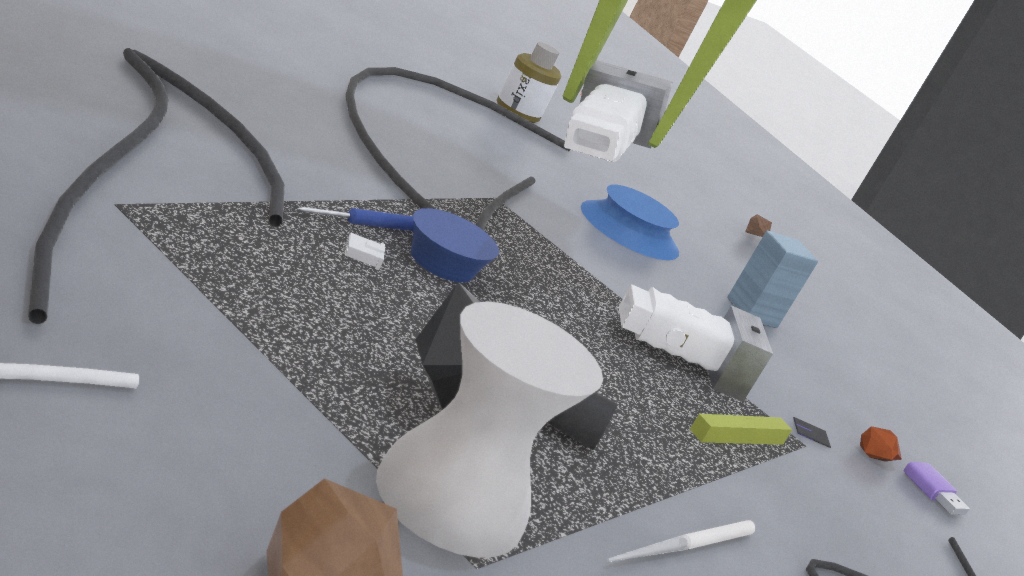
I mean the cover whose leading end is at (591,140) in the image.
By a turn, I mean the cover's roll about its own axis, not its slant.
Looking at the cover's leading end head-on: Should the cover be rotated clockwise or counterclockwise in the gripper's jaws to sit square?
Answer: Clockwise

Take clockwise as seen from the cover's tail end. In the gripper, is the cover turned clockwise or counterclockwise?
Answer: Clockwise

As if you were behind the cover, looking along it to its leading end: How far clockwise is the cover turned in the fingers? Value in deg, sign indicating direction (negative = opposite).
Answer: 12.9

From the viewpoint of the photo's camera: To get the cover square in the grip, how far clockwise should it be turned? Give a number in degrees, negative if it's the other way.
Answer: 12.9
